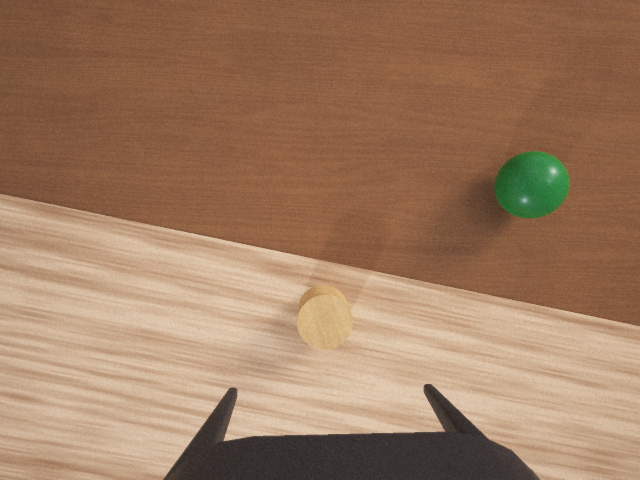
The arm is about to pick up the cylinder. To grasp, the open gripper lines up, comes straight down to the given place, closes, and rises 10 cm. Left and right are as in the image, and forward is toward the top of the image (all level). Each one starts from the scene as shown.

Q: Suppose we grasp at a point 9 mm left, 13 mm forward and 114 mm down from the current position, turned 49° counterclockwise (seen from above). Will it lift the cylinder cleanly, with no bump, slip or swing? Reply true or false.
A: false

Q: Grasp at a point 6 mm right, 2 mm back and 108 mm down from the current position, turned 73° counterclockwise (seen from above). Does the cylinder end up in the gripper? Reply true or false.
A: true

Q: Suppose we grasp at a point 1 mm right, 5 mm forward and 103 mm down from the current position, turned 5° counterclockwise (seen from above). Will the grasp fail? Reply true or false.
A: false

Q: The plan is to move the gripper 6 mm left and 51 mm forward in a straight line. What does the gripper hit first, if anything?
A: Nothing

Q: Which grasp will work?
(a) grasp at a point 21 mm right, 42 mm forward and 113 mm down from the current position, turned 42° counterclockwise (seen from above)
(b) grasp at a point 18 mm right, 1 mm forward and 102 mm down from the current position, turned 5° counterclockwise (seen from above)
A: (b)
